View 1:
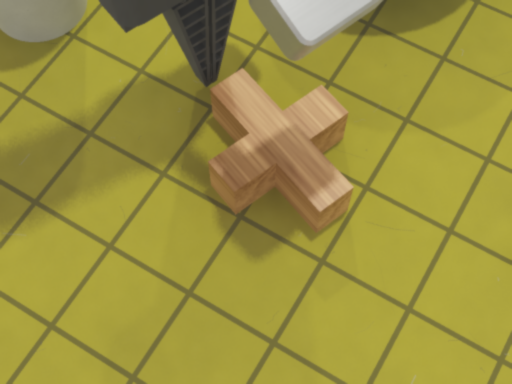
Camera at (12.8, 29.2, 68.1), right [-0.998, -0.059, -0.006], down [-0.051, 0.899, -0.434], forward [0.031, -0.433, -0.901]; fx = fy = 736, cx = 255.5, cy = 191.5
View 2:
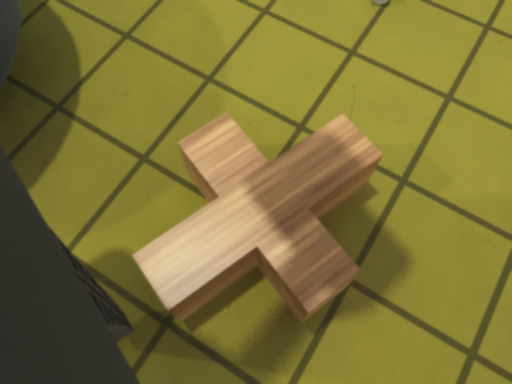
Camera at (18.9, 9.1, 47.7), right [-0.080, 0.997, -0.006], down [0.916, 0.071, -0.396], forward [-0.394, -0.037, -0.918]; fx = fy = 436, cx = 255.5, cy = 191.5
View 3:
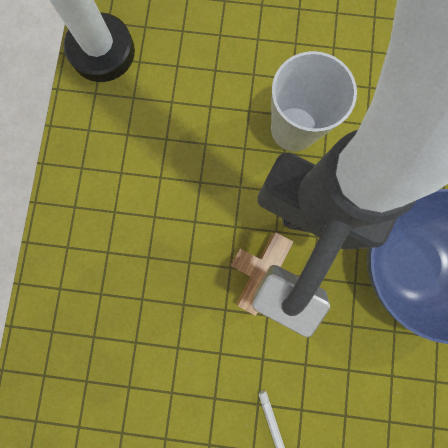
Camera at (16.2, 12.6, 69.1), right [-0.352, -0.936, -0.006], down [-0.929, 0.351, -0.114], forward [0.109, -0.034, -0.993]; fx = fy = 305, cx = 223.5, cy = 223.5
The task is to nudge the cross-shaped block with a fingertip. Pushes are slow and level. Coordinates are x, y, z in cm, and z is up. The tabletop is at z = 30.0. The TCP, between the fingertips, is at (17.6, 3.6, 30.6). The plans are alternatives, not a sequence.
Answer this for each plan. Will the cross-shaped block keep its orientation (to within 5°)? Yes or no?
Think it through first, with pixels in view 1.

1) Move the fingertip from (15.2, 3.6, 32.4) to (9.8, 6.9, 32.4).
Center of mass: (278, 149)
Path: (245, 62) to (335, 114)
Looking along the push, its line passes 3.3 cm left of the center of mass.
Pushing on the left turns it clockwise.
Answer: No

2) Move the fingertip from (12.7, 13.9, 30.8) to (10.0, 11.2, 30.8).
Center of mass: (278, 149)
Path: (278, 236) to (329, 195)
Looking along the push, its line passes 3.8 cm right of the center of mass.
Pushing on the right turns it counterclockwise.
Answer: No

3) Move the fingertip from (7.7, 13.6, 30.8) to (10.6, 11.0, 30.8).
Center of mass: (278, 149)
Path: (371, 236) to (319, 191)
Looking along the push, its line passes 0.1 cm left of the center of mass.
That leaves almost no lever to turn it.
Answer: Yes

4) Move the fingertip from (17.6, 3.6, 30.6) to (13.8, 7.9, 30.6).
Center of mass: (278, 149)
Path: (206, 78) to (264, 142)
Looking along the push, its line passes 0.1 cm right of the center of mass.
That leaves almost no lever to turn it.
Answer: Yes

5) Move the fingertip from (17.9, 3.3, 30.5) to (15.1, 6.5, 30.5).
Center of mass: (278, 149)
Path: (202, 75) to (244, 121)
The line of the push goes through the center of mass.
That leaves almost no lever to turn it.
Answer: Yes

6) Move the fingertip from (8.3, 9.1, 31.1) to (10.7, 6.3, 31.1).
Center of mass: (278, 149)
Path: (360, 160) to (318, 116)
Looking along the push, its line passes 3.3 cm right of the center of mass.
Pushing on the right turns it counterclockwise.
Answer: No

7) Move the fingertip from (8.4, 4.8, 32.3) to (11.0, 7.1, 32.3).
Center of mass: (278, 149)
Path: (360, 85) to (314, 117)
The line of the push goes through the center of mass.
That leaves almost no lever to turn it.
Answer: Yes

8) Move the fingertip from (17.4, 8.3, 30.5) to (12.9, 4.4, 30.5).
Center of mass: (278, 149)
Path: (203, 146) to (282, 93)
Looking along the push, its line passes 3.3 cm left of the center of mass.
Pushing on the left turns it clockwise.
Answer: No
